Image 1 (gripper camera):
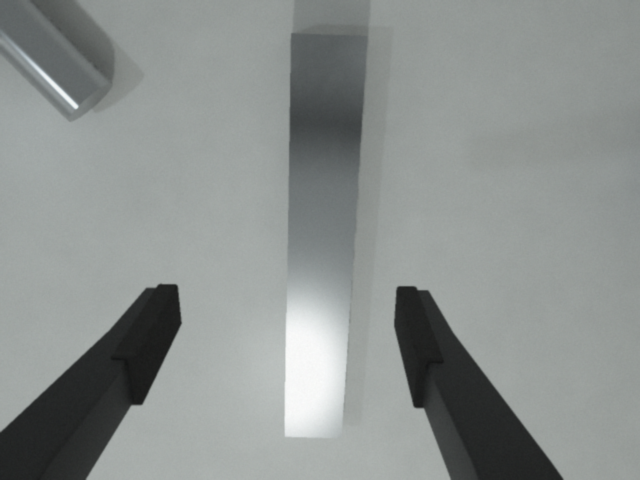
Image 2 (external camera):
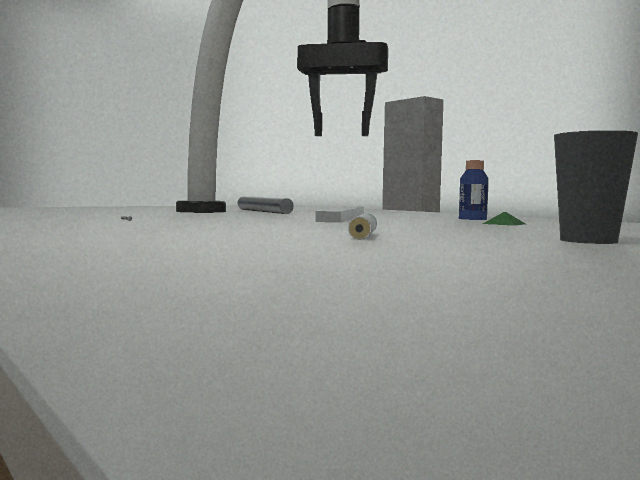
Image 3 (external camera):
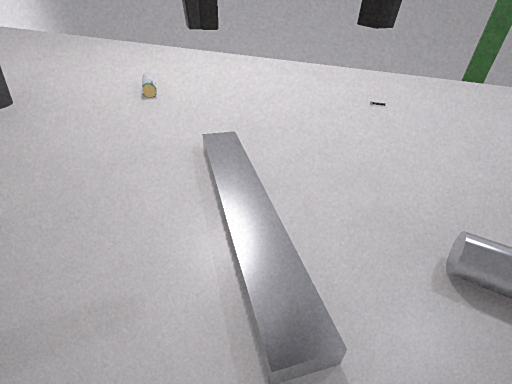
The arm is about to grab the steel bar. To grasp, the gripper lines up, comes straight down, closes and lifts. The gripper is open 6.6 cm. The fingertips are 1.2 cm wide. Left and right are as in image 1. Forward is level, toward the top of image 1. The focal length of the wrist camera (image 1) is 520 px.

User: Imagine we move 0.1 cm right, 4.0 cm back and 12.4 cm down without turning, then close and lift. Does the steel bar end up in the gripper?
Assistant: Yes

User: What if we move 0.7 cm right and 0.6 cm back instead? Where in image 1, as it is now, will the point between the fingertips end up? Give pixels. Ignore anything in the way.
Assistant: (309, 323)

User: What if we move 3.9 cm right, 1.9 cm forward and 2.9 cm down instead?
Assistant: (403, 215)
